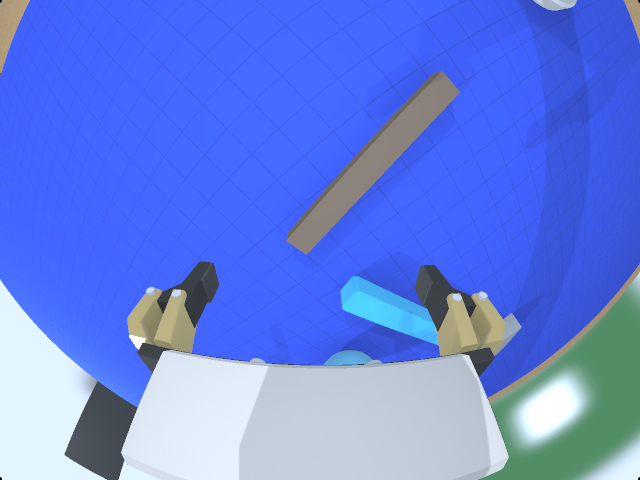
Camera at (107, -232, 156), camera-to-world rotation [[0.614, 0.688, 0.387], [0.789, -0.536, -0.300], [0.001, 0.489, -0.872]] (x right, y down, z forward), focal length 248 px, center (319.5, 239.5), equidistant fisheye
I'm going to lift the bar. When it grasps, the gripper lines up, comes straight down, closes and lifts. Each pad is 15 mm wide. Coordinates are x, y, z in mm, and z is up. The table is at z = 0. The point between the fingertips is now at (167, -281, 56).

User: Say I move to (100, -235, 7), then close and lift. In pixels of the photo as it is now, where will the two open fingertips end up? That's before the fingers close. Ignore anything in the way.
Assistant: (221, 113) and (400, 113)

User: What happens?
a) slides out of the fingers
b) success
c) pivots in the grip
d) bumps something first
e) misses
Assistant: d

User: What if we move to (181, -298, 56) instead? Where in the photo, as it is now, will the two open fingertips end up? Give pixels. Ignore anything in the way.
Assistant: (218, 303) and (401, 306)

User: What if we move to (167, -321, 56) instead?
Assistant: (181, 303) and (354, 312)
